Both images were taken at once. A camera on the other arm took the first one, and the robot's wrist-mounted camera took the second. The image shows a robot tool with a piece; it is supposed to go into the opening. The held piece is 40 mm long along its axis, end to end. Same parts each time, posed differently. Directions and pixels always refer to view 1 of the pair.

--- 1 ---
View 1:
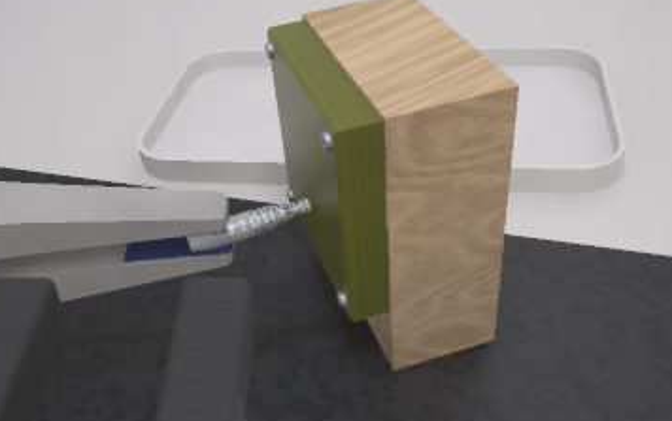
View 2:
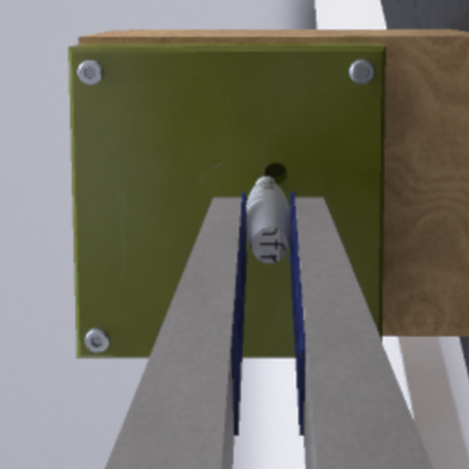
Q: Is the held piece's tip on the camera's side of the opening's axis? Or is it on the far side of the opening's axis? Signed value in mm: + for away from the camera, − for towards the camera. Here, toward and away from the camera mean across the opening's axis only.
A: 0
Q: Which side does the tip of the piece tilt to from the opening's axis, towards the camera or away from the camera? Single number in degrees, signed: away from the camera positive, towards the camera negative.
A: 3
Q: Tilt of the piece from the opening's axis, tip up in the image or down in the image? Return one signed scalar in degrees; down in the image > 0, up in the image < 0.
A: -3
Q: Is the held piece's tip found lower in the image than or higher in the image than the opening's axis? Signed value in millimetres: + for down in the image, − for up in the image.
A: -3
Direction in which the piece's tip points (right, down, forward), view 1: [0.93, -0.31, 0.21]

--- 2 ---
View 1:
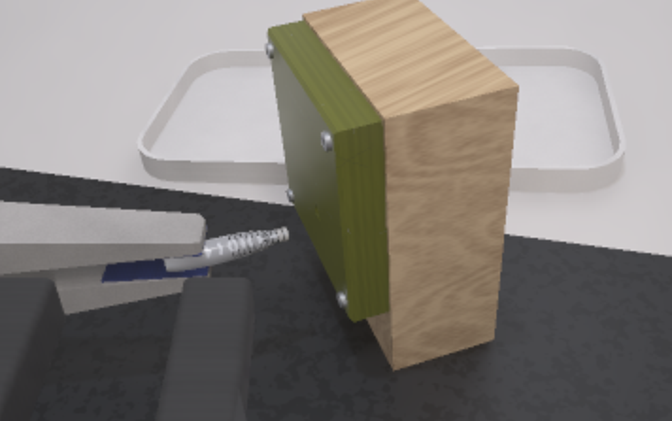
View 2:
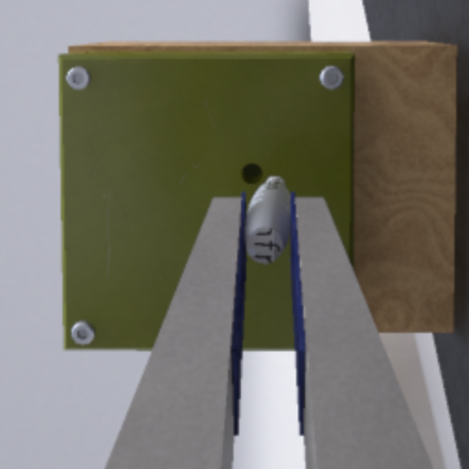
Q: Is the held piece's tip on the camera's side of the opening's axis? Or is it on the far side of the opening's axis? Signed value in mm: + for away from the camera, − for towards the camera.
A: 3
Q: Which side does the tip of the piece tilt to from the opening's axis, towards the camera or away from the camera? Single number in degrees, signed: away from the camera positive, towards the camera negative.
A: 3
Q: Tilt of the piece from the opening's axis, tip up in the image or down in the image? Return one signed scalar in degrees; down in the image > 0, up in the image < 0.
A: 1
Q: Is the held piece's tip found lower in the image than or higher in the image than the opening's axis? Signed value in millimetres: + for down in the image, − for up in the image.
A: 4
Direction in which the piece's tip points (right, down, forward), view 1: [0.94, -0.24, 0.23]
